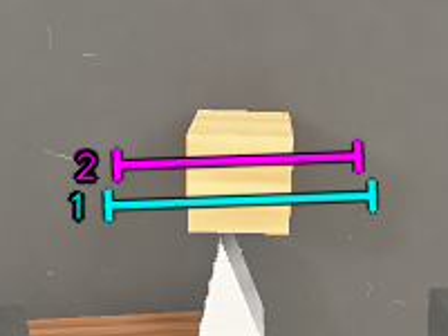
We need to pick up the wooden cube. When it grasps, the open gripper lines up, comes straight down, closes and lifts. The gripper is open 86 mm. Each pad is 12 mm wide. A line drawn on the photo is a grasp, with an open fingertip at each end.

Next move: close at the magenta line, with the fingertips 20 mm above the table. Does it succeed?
Yes.
